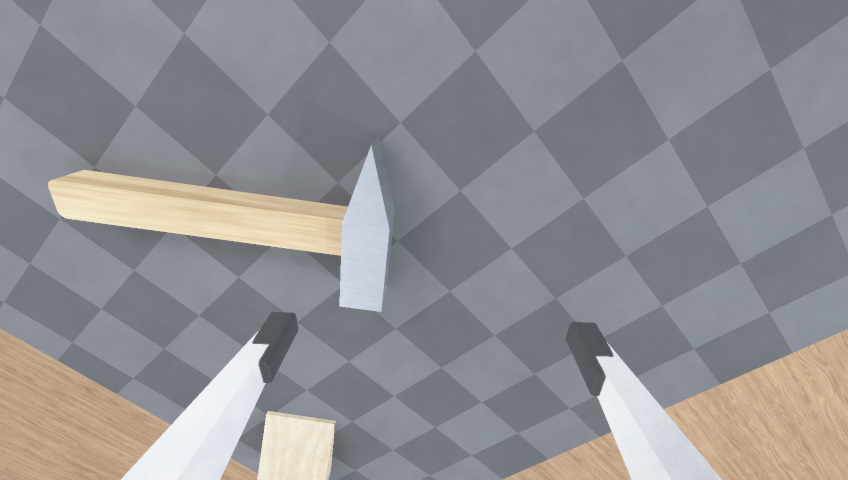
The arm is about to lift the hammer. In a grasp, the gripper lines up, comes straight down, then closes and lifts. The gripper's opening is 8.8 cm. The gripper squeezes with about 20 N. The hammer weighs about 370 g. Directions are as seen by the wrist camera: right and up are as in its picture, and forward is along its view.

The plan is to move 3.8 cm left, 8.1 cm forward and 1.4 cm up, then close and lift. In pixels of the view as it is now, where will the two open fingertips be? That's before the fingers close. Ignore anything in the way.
(282, 263) and (439, 268)

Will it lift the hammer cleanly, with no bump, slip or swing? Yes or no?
Yes

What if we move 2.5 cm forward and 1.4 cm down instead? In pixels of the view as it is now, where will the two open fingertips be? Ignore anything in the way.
(320, 341) and (541, 349)

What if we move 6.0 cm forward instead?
(340, 293) and (517, 299)

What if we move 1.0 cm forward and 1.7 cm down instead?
(308, 362) and (555, 372)

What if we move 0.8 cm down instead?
(297, 344) and (567, 354)
